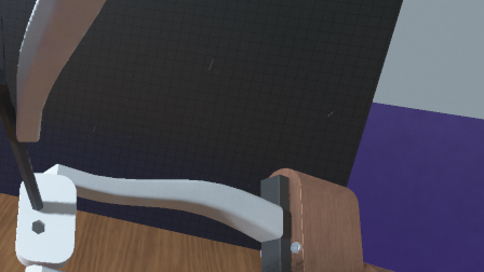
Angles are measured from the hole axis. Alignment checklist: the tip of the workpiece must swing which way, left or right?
left
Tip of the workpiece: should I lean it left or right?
Left.
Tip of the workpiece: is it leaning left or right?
Right.
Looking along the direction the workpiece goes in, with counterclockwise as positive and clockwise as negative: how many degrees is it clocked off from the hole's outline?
9°
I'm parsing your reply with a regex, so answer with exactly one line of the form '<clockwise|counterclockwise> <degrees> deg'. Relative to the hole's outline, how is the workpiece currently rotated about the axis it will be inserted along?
counterclockwise 9 deg
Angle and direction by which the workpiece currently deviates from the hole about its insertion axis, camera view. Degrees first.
9° counterclockwise
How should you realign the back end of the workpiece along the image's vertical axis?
Tilt it down
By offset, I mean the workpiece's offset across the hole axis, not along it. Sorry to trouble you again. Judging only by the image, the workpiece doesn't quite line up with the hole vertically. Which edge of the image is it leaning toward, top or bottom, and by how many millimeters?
Top, 7.5 mm
